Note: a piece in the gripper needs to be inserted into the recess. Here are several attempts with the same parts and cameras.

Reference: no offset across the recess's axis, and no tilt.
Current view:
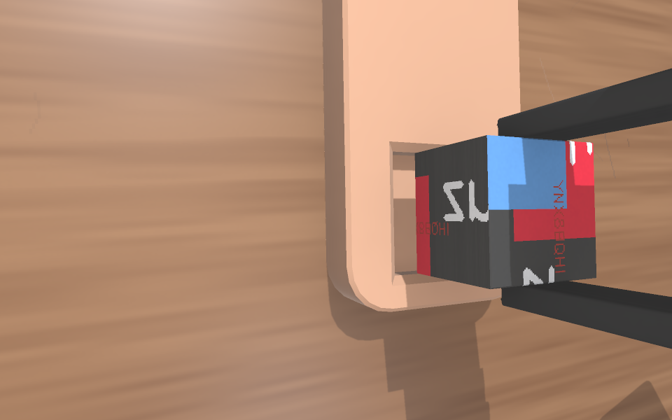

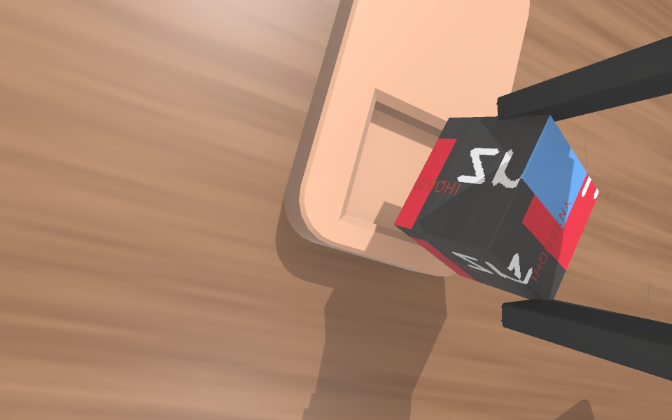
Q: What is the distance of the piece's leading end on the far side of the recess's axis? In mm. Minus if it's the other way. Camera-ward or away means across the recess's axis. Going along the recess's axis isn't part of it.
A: +2.4
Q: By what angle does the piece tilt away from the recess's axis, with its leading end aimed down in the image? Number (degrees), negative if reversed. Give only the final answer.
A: -11
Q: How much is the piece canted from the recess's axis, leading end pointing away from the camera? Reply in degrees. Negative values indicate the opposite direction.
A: -11
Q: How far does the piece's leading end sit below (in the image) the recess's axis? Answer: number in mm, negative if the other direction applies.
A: +7.1
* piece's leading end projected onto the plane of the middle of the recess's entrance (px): (425, 202)
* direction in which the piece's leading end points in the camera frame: [-0.57, -0.15, 0.81]
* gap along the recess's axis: 11.1 mm

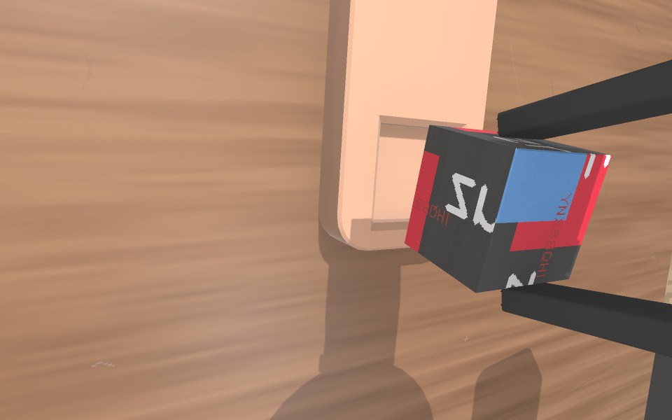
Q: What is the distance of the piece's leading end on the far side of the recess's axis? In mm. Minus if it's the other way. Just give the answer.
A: -11.8
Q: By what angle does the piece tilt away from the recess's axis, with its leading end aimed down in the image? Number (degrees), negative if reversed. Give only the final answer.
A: -10
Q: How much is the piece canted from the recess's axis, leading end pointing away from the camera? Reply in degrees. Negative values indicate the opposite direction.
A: -1
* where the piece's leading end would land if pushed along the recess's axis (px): (388, 175)
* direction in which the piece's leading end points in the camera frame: [-0.44, -0.34, 0.83]
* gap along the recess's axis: 29.6 mm

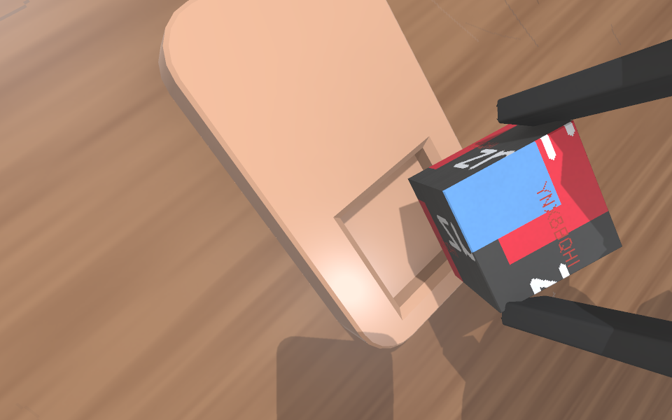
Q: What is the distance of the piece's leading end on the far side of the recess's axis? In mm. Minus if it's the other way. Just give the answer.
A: +9.0
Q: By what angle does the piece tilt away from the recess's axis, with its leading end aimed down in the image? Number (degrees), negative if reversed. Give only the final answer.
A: -8
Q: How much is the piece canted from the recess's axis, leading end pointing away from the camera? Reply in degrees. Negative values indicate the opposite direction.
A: +19
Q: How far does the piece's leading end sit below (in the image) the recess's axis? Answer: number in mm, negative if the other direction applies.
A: -8.5
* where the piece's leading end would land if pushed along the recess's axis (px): (447, 199)
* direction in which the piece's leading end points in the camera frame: [-0.11, -0.17, 0.98]
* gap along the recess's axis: 11.8 mm

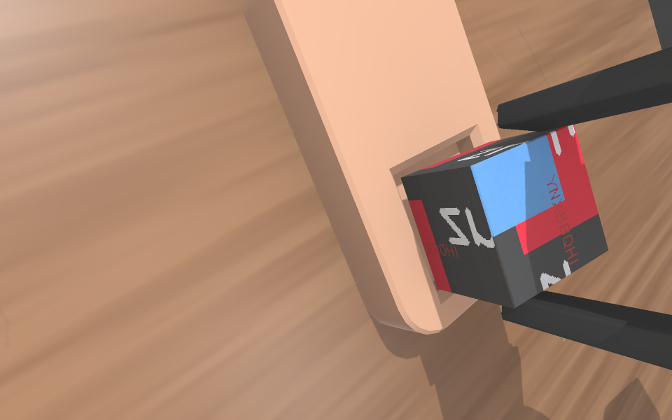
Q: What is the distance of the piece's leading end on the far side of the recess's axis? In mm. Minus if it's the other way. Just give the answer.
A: -2.3
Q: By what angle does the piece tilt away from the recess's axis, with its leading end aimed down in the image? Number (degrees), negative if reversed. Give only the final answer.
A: -3
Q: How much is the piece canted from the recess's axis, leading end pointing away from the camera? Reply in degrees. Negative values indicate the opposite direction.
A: +11
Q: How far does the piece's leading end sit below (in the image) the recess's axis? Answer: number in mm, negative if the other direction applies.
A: +1.1
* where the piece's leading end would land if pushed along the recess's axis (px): (454, 213)
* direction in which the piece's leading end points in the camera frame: [-0.38, 0.02, 0.92]
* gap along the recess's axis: 2.7 mm

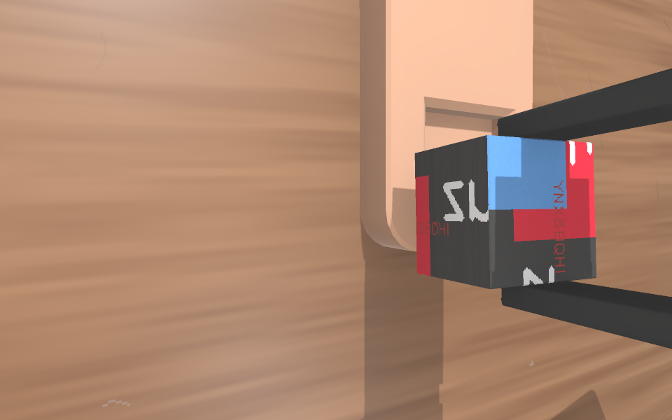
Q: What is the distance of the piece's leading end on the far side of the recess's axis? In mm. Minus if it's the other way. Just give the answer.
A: -14.0
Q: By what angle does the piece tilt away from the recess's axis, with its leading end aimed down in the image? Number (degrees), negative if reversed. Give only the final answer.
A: +2
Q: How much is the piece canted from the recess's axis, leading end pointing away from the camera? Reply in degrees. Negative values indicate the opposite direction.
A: +5
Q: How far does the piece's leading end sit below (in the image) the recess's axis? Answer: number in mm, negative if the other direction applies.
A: +11.8
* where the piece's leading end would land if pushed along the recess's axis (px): (433, 211)
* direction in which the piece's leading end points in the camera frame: [-0.38, 0.02, 0.92]
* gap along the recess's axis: 10.5 mm

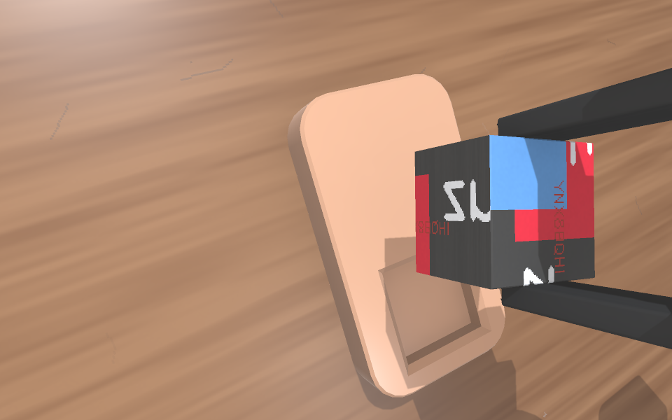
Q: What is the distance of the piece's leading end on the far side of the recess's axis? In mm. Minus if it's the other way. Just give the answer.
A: -18.2
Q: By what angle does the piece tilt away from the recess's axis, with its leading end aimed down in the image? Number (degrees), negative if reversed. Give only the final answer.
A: -1
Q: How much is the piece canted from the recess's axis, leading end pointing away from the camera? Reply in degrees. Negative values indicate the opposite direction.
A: -1
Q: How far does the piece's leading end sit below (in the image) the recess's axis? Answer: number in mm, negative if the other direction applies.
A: -25.0
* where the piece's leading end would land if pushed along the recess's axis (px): (399, 212)
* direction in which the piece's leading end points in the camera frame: [-0.40, 0.01, 0.92]
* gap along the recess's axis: 28.3 mm

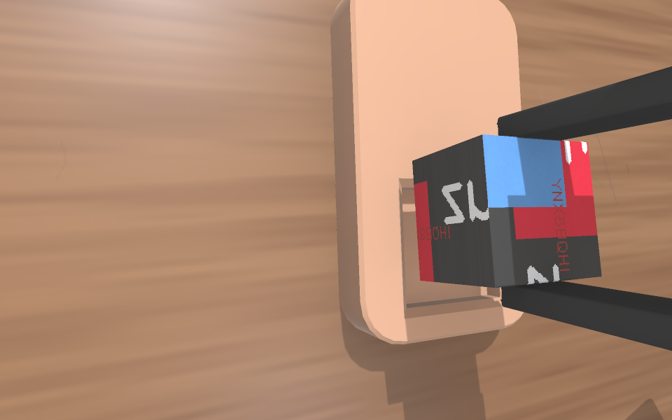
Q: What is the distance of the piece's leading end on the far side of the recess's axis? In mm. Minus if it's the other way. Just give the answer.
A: -4.1
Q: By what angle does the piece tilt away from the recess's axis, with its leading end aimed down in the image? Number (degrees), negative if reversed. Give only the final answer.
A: +2
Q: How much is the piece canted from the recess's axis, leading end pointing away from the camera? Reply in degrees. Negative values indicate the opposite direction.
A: 0
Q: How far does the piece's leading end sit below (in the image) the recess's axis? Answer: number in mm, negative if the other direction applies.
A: -6.4
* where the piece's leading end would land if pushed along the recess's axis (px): (444, 219)
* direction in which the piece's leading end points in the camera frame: [-0.38, 0.10, 0.92]
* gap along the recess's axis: 7.3 mm
